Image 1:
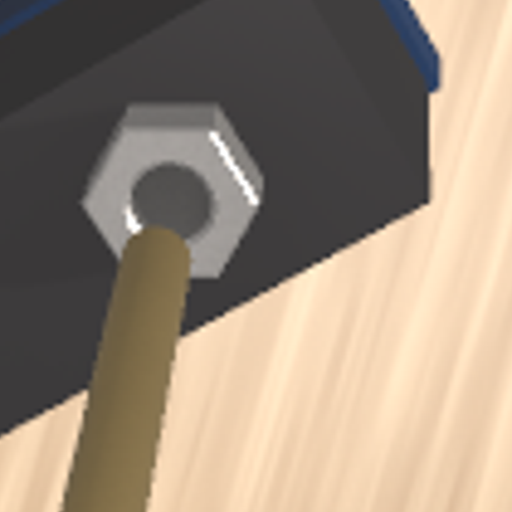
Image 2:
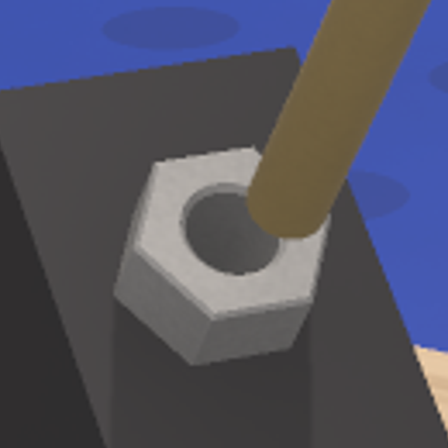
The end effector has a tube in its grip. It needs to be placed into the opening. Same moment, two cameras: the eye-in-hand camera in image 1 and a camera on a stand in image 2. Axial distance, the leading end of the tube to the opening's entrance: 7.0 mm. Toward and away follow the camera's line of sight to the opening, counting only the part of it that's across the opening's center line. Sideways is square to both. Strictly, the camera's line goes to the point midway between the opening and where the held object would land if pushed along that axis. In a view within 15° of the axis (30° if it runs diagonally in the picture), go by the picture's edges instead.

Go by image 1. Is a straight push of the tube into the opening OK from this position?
Not yet. Shift the tube 3.0 mm toward the viewer. Then push it straight in.
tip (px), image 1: (156, 260)
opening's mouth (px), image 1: (170, 206)
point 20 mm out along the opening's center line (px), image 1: (154, 282)
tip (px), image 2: (286, 204)
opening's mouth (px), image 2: (234, 229)
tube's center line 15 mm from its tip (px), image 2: (333, 101)
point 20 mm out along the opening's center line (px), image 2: (294, 95)
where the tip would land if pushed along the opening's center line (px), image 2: (265, 248)
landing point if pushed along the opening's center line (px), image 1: (162, 233)
